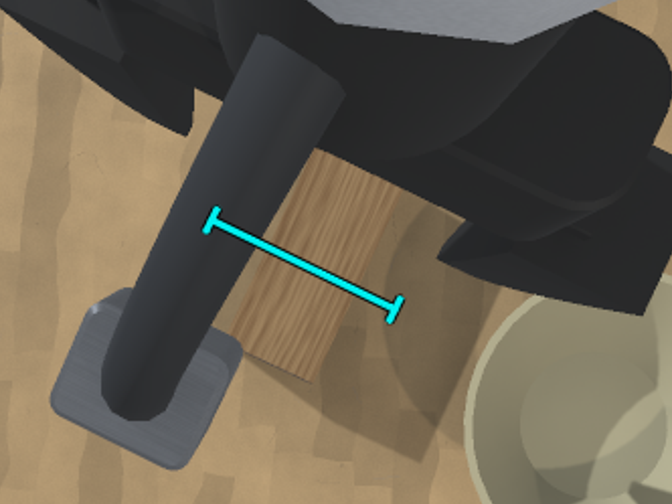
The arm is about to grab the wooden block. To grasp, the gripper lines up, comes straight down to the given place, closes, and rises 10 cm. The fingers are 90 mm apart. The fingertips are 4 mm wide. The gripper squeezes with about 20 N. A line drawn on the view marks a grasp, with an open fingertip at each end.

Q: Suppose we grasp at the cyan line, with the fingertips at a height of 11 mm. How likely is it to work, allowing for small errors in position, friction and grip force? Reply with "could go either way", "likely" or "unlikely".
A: likely
